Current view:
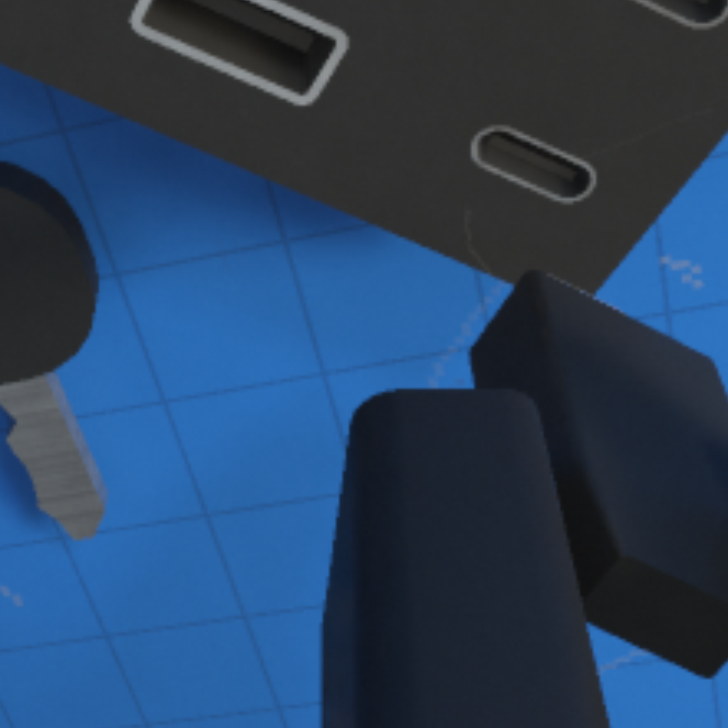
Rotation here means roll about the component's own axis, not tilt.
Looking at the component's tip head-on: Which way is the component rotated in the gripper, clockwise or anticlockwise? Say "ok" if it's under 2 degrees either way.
anticlockwise
